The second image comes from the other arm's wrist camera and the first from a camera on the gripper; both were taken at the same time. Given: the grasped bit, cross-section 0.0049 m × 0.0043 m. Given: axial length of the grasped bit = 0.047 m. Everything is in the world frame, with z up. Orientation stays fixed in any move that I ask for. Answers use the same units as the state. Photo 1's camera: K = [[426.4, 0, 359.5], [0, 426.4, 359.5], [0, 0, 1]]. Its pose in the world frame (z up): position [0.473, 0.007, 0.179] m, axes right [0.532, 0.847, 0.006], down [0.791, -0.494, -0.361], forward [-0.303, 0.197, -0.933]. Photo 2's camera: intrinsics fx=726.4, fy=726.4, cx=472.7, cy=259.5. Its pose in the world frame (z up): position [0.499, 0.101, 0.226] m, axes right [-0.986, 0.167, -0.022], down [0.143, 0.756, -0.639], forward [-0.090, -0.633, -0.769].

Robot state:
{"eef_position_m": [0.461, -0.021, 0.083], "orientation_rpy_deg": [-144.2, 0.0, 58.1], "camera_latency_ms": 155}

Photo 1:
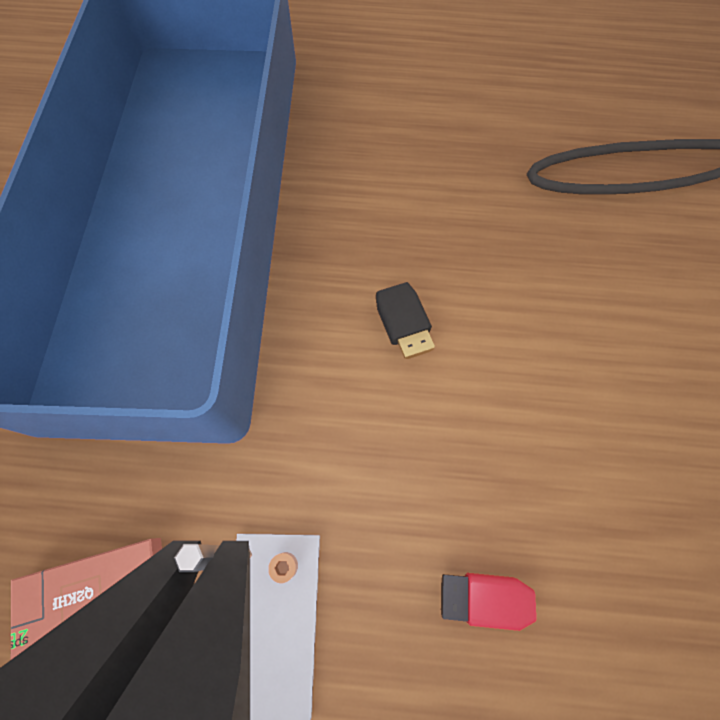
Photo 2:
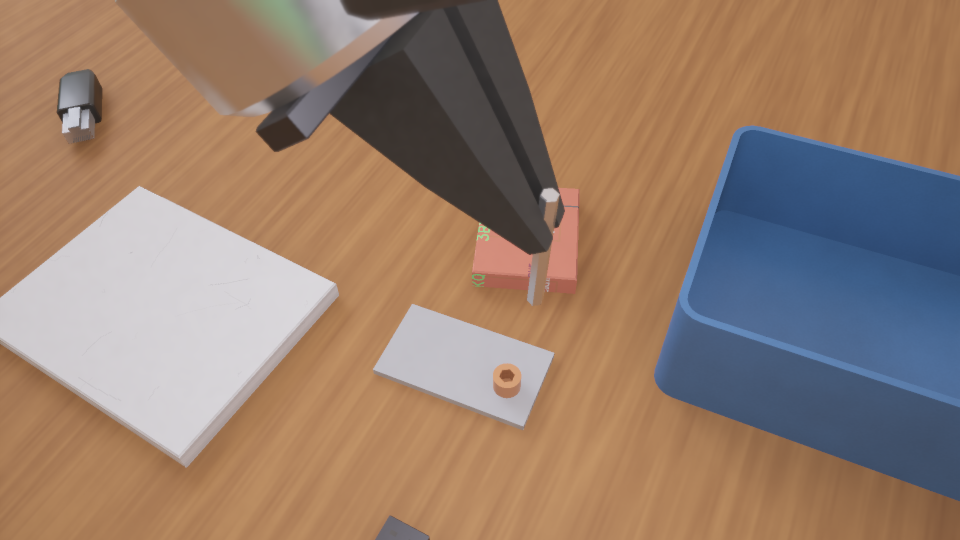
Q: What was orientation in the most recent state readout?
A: [-144.2, 0.0, 58.1]
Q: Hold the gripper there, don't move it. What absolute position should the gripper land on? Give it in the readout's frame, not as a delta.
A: [0.461, -0.021, 0.083]
